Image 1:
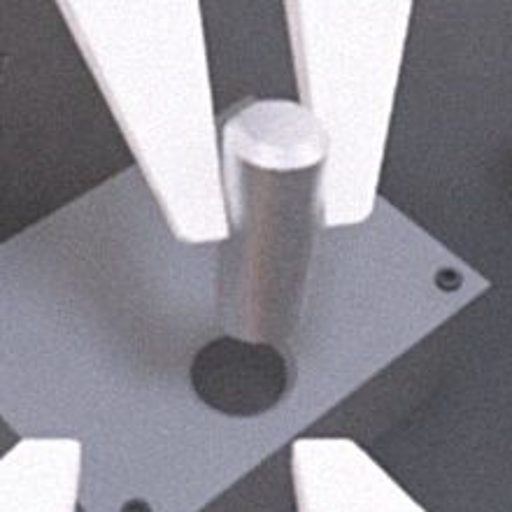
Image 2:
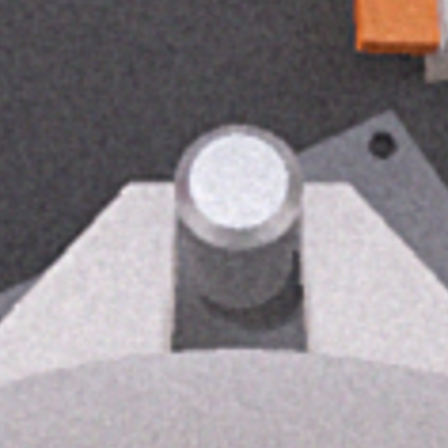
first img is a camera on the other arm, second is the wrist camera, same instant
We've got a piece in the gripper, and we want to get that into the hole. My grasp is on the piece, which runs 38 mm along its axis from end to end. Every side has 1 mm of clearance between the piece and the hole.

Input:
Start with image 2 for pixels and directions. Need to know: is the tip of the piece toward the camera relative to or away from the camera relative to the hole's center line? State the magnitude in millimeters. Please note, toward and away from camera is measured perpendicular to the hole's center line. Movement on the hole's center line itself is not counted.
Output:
Toward, 3 mm
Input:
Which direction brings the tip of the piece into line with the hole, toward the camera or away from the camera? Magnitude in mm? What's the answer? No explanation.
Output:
Away, 3 mm
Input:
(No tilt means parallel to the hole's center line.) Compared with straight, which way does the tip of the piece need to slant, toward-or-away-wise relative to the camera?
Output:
Toward the camera
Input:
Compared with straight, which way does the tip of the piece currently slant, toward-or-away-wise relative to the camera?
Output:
Away from the camera
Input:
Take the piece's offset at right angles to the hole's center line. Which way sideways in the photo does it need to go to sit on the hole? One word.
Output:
right
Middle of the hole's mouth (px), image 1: [239, 369]
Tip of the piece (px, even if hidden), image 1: [257, 318]
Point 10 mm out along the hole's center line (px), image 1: [242, 335]
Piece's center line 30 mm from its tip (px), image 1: [273, 172]
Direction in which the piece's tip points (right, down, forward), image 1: [-0.03, 0.67, 0.74]
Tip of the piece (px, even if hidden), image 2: [240, 261]
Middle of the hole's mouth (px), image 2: [255, 273]
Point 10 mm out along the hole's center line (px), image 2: [259, 249]
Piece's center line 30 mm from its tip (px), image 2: [238, 202]
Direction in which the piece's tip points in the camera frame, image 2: [0.01, 0.38, 0.93]
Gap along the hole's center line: 11 mm
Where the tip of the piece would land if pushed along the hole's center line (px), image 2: [237, 286]
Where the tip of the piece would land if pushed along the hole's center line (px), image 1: [253, 355]
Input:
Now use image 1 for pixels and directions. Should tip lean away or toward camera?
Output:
away
